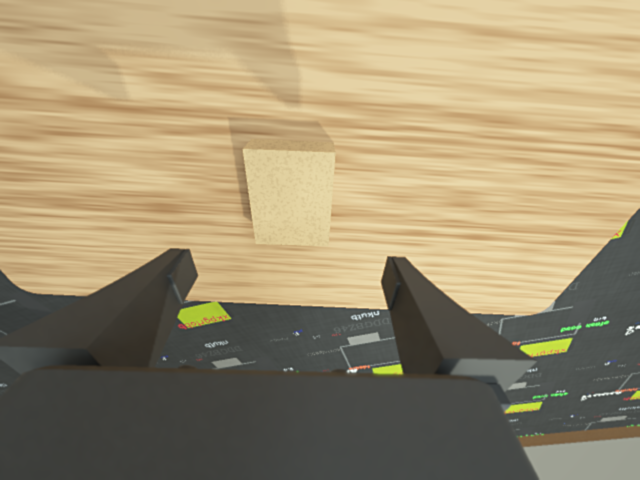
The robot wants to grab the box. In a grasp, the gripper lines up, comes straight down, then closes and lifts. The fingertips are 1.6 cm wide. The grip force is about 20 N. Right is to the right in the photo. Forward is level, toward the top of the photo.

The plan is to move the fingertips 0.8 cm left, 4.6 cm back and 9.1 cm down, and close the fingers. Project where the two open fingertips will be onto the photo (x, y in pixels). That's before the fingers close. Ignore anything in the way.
(246, 232) and (344, 236)

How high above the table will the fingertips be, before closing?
0.7 cm

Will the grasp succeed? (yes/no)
yes
